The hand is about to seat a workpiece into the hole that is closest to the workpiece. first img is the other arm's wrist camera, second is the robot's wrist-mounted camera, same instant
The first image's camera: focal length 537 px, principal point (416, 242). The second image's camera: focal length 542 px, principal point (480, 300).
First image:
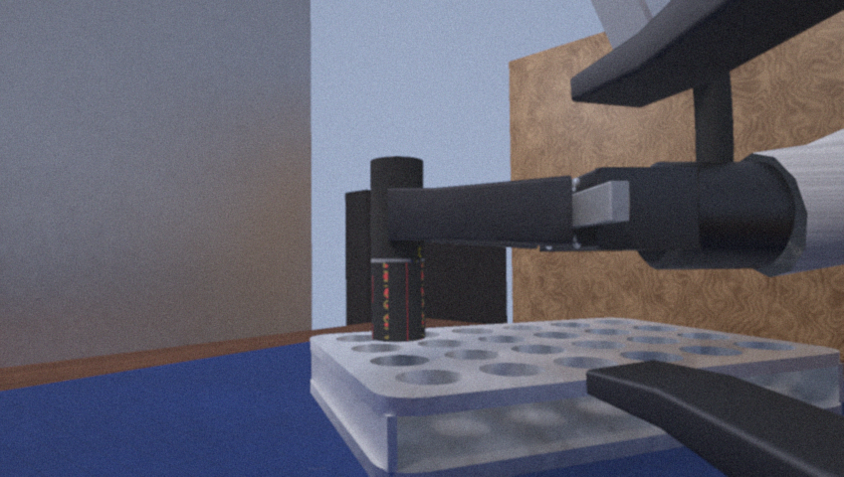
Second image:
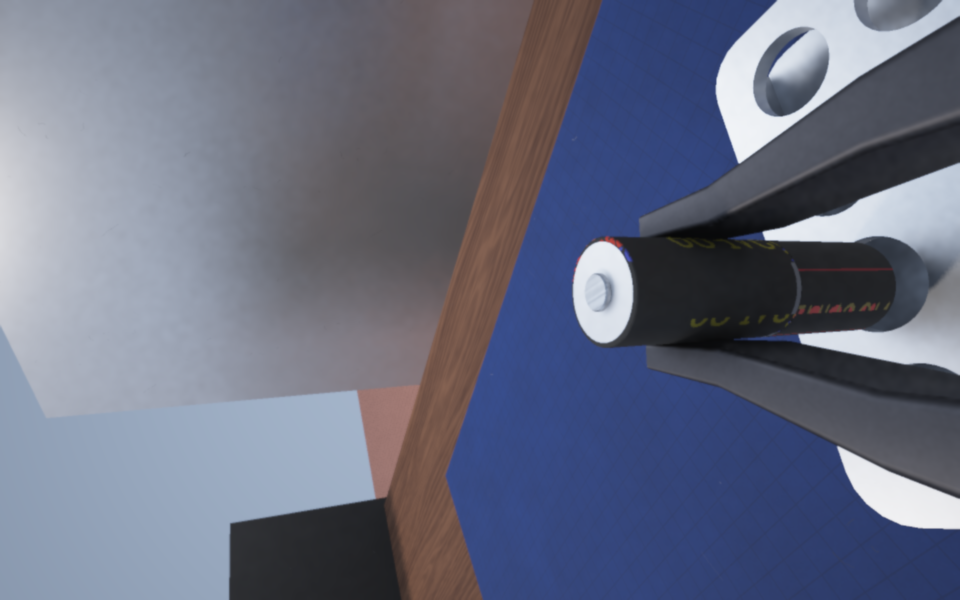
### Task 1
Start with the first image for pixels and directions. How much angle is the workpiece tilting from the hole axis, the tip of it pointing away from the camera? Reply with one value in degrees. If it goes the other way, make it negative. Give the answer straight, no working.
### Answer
0
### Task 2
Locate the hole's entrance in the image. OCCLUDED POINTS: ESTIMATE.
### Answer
(399, 360)
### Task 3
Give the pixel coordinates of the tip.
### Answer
(398, 338)
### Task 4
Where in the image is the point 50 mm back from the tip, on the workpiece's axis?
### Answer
(397, 211)
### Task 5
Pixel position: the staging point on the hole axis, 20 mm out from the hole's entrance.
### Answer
(399, 309)
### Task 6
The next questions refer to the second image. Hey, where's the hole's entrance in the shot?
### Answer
(873, 284)
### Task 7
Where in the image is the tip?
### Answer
(848, 286)
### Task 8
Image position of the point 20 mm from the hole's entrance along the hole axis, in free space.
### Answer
(816, 285)
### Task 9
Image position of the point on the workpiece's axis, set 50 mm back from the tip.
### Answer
(683, 290)
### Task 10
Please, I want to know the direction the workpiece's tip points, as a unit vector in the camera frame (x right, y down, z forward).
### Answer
[0.92, -0.03, 0.38]
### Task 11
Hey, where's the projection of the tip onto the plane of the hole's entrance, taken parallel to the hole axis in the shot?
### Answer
(872, 285)
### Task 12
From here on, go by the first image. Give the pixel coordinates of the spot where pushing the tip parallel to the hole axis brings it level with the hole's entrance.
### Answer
(399, 360)
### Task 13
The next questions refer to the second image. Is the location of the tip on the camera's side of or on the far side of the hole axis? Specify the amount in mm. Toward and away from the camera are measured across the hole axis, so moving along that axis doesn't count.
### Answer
Far side, 0.3 mm
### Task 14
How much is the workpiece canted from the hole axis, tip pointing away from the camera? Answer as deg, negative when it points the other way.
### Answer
0
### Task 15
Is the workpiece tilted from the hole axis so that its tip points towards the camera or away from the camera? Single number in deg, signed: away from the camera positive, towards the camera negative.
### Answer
0
